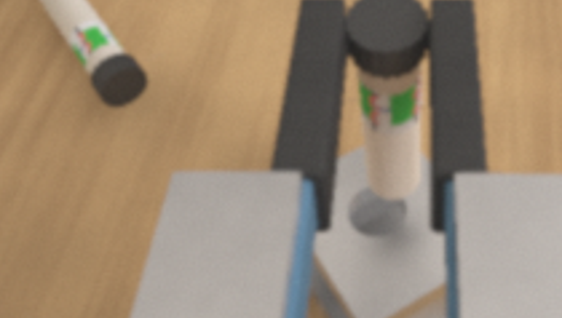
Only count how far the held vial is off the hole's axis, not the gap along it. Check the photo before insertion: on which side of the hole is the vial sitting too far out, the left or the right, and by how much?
The right, 3.5 mm

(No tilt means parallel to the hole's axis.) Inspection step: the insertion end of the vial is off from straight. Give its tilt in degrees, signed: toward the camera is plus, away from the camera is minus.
-5°
